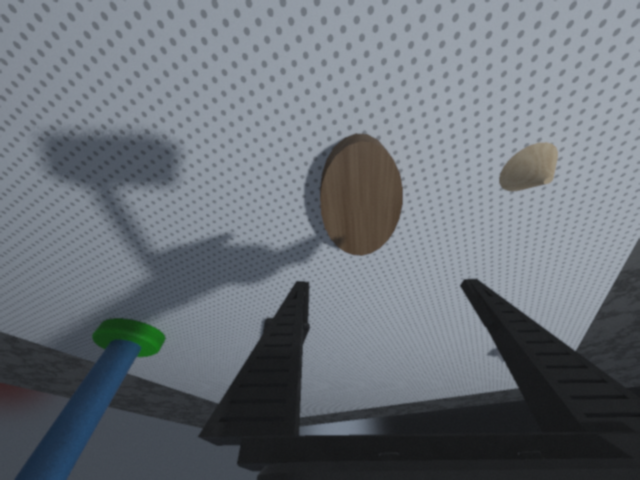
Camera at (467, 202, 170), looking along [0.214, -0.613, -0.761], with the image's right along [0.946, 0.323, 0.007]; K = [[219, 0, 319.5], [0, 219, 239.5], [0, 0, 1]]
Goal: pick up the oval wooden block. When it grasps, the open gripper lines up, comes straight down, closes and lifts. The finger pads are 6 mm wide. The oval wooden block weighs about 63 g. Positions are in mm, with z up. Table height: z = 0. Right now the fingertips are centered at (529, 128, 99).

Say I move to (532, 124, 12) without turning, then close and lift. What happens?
It's held firmly, and lifts cleanly.
